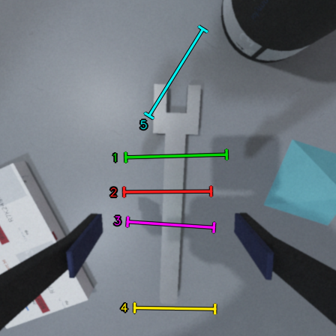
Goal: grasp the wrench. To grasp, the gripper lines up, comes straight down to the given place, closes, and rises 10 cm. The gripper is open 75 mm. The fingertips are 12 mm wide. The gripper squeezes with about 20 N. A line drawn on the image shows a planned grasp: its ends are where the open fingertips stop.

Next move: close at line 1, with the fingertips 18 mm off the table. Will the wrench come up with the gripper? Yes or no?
No
